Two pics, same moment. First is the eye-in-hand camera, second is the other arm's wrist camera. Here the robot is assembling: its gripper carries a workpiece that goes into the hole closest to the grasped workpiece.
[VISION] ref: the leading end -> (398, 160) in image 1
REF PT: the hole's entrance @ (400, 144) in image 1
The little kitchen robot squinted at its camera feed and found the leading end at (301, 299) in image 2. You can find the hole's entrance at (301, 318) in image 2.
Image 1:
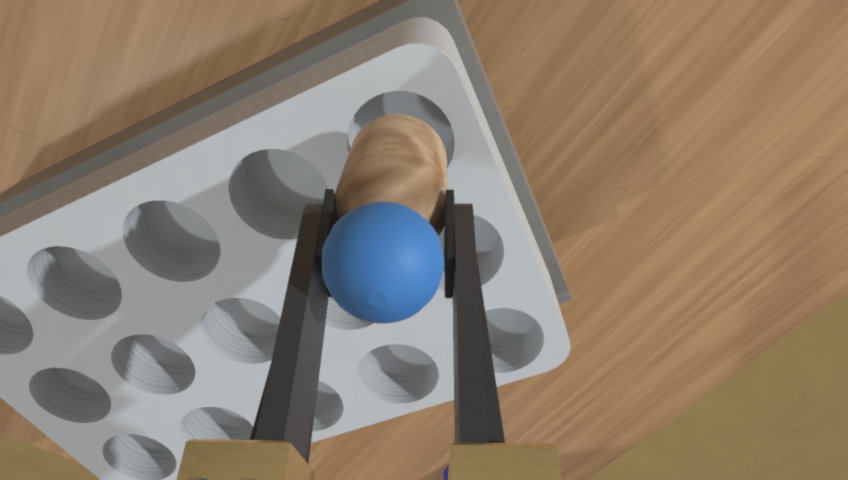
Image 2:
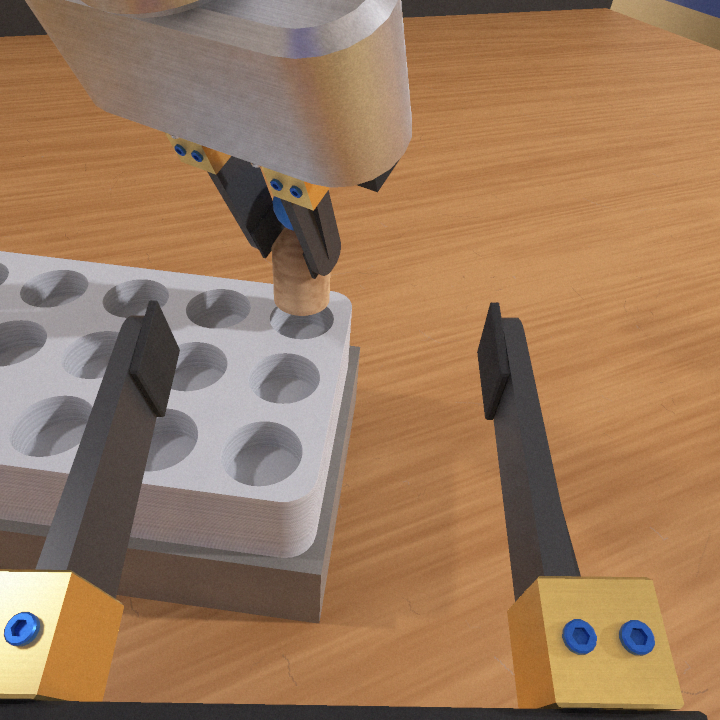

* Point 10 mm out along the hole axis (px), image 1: (398, 157)
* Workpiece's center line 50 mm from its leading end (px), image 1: (383, 259)
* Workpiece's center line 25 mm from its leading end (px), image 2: (301, 255)
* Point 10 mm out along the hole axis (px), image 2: (301, 302)
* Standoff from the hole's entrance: 11.9 mm
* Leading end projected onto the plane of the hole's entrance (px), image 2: (301, 318)
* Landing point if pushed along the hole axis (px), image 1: (400, 144)

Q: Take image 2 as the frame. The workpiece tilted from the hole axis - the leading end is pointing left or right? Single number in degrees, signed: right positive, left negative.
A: 0
